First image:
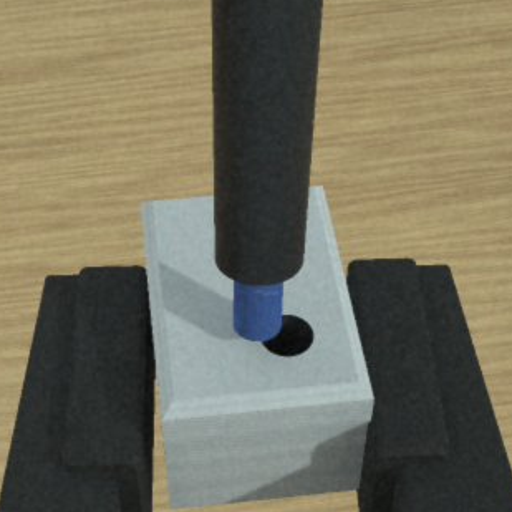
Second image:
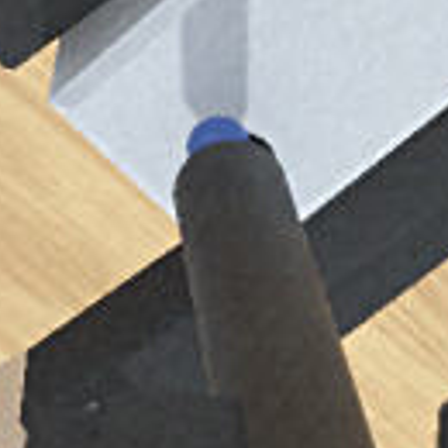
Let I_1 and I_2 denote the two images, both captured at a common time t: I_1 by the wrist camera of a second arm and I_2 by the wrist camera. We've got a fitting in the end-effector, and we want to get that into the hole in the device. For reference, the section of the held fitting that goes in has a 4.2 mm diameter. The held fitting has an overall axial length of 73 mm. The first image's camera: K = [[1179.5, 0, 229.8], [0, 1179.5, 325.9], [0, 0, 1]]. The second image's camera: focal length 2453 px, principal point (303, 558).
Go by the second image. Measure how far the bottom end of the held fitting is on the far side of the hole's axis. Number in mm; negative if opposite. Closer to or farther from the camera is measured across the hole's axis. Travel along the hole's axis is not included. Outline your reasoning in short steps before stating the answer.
The second image: tip at (217, 144), hole at (241, 163)
The first image: tip at (257, 325), hole at (287, 335)
Let g be the gap along the axis, d the offset away from the second image's camera, and s the offset to the right in the second image
s ≈ -1.7 mm
In the second image it looks -1.2 mm out along the axis: 0.48 g + 0.88 d + 0.01 s = -1.2
In the first image it looks 0.7 mm out along the axis: 0.63 g - 0.45 d + 0.64 s = 0.7
Solving: g = 1.4 mm, d = -2.1 mm
So: -2.1
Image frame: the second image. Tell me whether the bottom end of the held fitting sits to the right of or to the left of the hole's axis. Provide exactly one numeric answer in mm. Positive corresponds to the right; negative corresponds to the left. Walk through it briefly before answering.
Tip at (217, 144), hole at (241, 163)
Gap along the axis ≈ 1.4 mm
Pushed straight in, it lands at (218, 134)
Its miss has a component of 24.7 px to the left
Scale that way ≈ 14.8 px/mm
Offset = 24.7 / 14.8 = 1.7 mm
So: -1.7
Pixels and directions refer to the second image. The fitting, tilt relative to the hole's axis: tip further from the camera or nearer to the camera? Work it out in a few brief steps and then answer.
Tip at (217, 144)
30 mm back along its center line: (273, 357)
If it were straight, that would be at (203, 394)
The difference has a component of 37.2 px nearer to the camera
At about 14.69 px/mm, that's 37.2 / 14.69 = 2.5 mm
Its back end leans asin(2.5 / 30) = 5° that way, so its tip points further from the camera
So: Further
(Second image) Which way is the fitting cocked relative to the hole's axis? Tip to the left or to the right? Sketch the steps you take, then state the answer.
Tip at (217, 144)
30 mm back along its center line: (273, 357)
If it were straight, that would be at (203, 394)
The difference has a component of 68.7 px to the right
At about 17.56 px/mm, that's 68.7 / 17.56 = 3.9 mm
Its back end leans asin(3.9 / 30) = 7° that way, so its tip points to the left
So: Left
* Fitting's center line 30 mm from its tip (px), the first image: (266, 9)
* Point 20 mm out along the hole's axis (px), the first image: (294, 169)
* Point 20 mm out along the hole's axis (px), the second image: (235, 320)
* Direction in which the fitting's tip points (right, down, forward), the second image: [-0.13, -0.54, 0.83]
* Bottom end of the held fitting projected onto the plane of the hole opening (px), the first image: (257, 335)
